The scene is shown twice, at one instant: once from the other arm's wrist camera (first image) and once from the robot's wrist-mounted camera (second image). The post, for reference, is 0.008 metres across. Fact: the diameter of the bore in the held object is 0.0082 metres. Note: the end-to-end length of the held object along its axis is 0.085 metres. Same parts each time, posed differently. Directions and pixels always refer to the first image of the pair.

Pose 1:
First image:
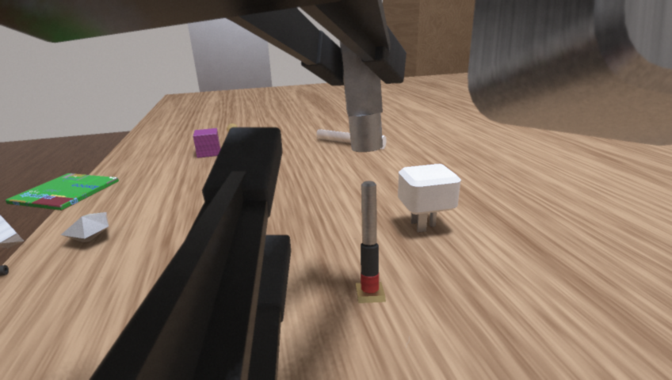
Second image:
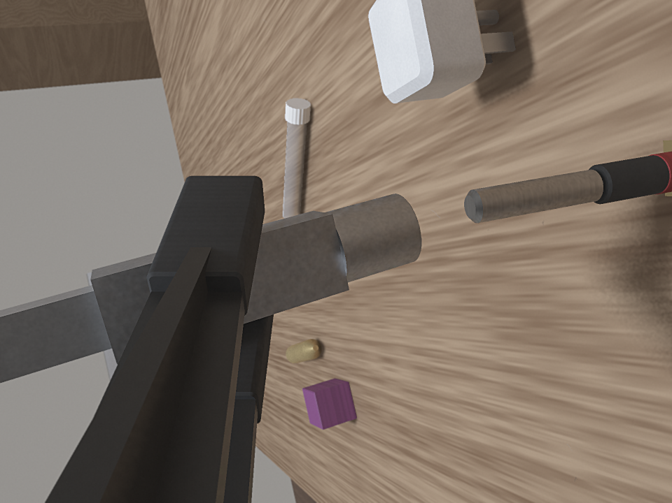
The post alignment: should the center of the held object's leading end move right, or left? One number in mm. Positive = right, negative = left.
0.6
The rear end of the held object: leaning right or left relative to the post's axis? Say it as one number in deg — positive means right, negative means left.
-4
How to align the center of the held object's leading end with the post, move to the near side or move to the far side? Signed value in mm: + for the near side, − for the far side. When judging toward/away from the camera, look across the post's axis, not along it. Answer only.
-5.0
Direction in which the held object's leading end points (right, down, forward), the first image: [0.12, 0.92, 0.38]
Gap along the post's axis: 18.7 mm

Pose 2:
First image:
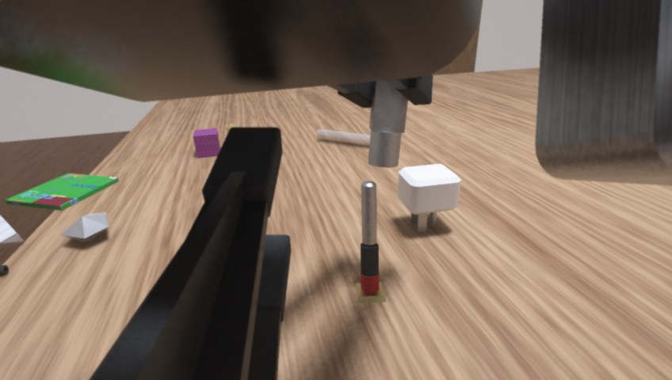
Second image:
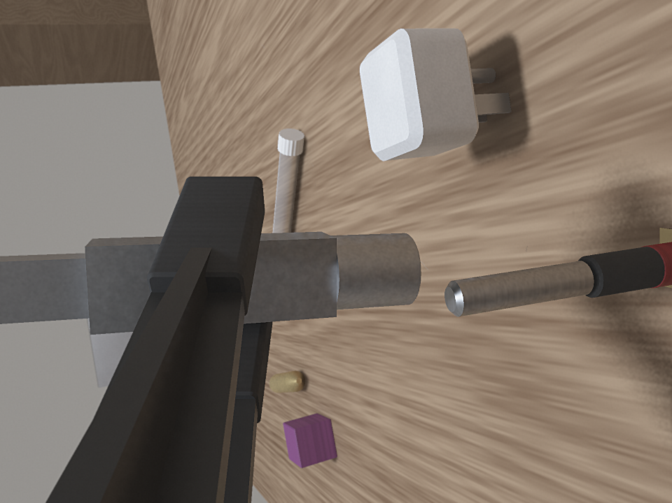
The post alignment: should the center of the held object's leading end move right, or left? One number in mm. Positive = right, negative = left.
-7.4
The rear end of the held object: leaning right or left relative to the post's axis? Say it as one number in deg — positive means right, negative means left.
6
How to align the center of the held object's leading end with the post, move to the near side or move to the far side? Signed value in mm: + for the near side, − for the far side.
3.0
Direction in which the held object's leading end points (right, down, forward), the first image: [-0.06, 0.95, 0.30]
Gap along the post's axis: 8.7 mm

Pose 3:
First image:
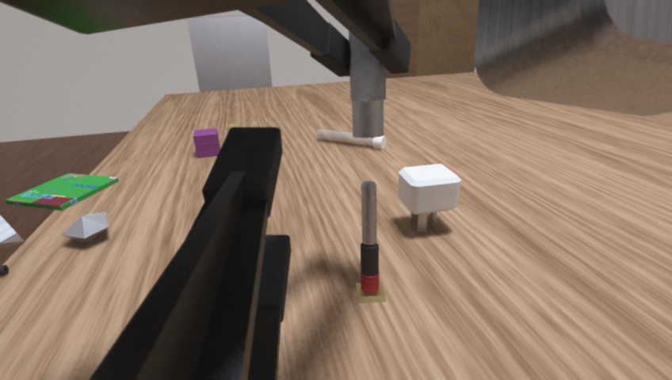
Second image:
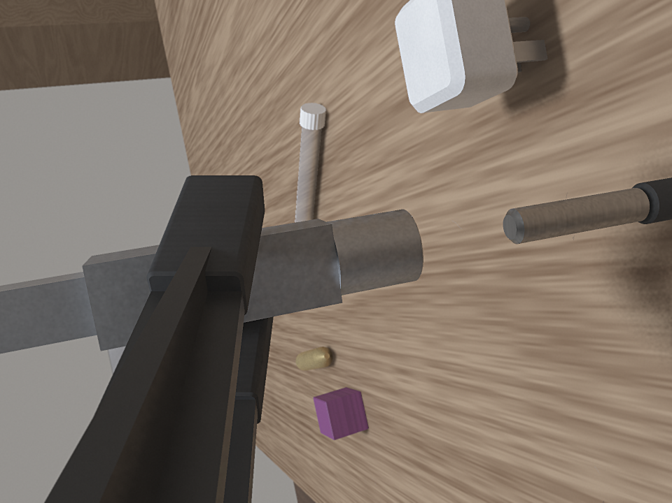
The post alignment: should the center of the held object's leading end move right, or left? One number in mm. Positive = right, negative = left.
0.0
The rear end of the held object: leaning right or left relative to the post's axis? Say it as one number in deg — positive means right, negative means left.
0
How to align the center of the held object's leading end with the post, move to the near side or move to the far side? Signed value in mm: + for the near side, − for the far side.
0.0
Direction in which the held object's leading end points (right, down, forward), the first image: [0.04, 0.96, 0.28]
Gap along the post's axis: 23.9 mm

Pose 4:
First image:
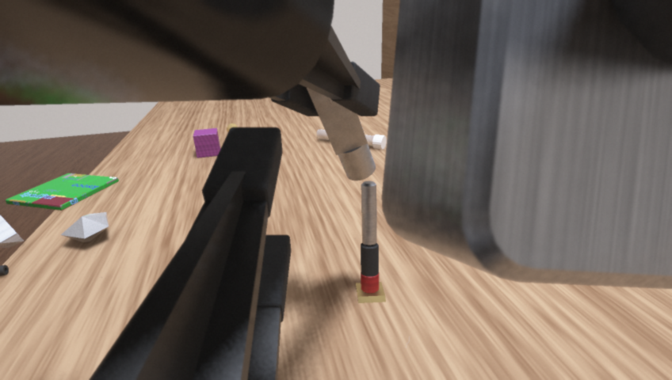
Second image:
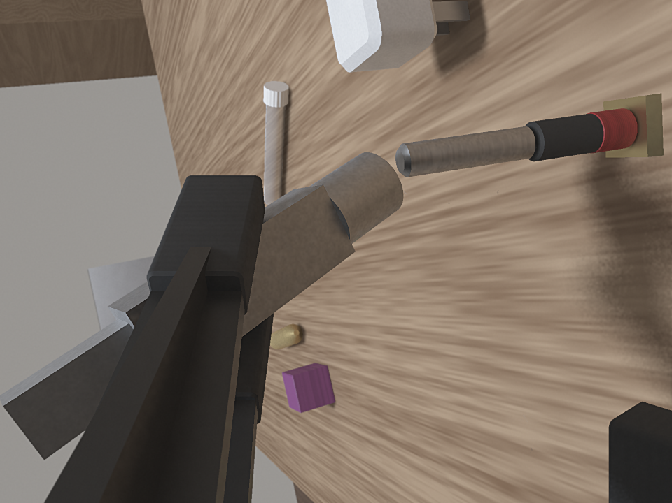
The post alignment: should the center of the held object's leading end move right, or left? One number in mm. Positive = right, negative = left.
3.7
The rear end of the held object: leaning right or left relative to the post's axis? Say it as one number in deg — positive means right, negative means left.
-17
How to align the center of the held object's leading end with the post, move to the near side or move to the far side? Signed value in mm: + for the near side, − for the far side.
-2.5
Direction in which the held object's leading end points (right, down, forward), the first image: [0.35, 0.72, 0.59]
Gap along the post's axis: 6.5 mm

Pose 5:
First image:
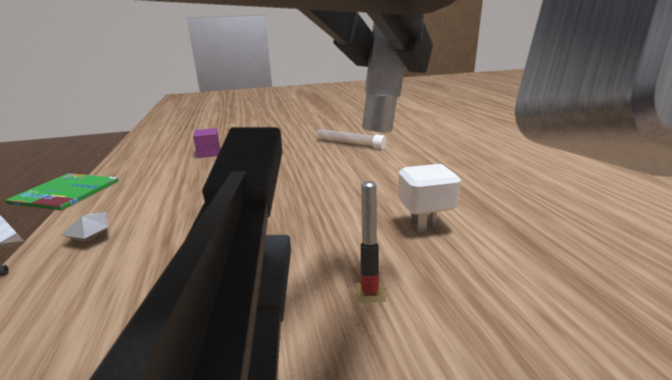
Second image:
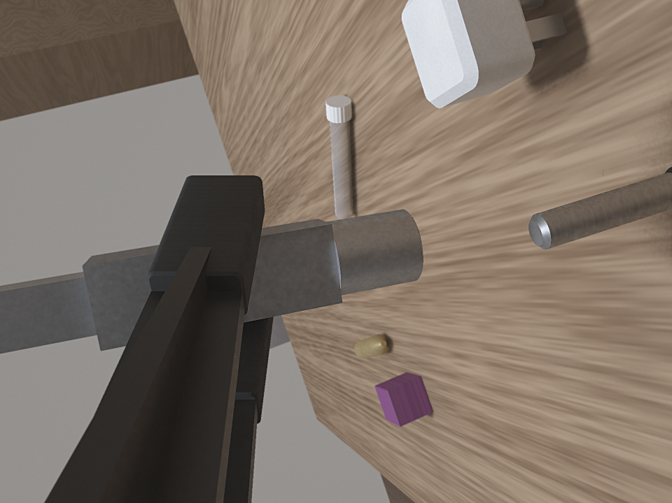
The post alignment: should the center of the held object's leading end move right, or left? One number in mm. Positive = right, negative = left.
-4.4
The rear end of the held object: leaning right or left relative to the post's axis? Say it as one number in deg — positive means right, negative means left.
8
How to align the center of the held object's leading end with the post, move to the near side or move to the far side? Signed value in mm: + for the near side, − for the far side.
4.3
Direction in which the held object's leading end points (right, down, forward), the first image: [-0.10, 0.93, 0.35]
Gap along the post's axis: 26.5 mm
